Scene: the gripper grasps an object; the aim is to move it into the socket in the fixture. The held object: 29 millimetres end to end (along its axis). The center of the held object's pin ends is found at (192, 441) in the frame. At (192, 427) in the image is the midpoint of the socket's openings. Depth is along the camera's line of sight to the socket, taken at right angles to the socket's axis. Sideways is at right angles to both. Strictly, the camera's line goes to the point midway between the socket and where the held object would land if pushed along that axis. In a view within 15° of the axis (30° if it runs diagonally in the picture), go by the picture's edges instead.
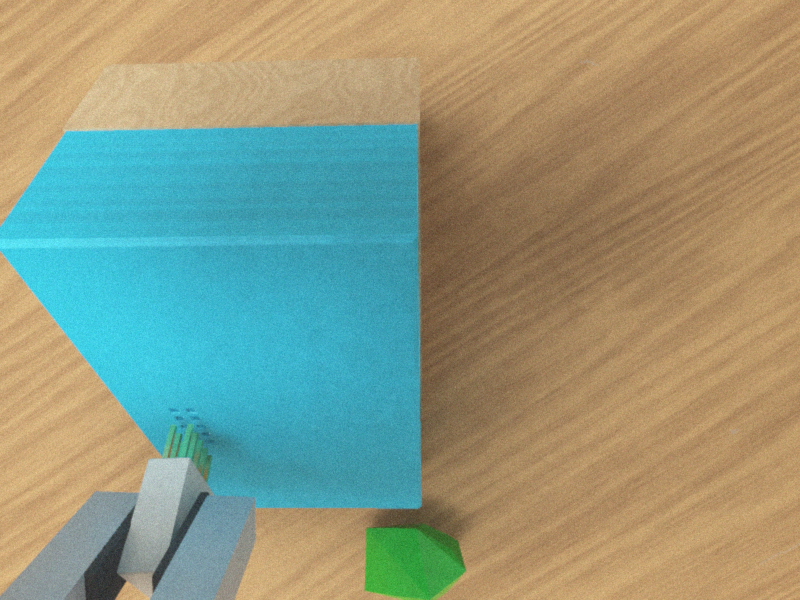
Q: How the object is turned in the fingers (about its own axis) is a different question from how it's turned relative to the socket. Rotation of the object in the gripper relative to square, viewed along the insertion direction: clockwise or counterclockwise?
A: Counterclockwise
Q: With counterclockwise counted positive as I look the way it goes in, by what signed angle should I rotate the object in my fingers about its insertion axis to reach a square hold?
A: -5°
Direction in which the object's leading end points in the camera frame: [-0.03, -0.75, 0.66]
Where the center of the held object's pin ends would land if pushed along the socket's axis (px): (195, 431)
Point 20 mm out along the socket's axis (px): (167, 520)
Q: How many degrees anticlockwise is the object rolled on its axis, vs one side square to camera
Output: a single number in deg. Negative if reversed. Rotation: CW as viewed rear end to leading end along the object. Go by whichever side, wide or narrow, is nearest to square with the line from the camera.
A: 23
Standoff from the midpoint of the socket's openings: 2 mm
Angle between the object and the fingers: 36 degrees
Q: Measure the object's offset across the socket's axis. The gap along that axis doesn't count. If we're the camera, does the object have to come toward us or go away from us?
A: toward us
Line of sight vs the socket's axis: 64 degrees
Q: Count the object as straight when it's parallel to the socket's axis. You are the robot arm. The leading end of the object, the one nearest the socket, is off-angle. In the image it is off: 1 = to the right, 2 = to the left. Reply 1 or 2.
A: 2
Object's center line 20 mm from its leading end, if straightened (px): (166, 536)
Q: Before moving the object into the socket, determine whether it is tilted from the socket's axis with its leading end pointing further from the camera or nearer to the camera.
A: Further
